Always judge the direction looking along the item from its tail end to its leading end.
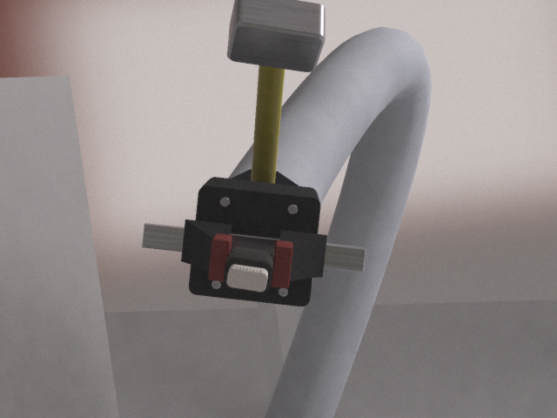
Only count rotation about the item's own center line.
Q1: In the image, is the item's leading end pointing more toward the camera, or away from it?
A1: Toward
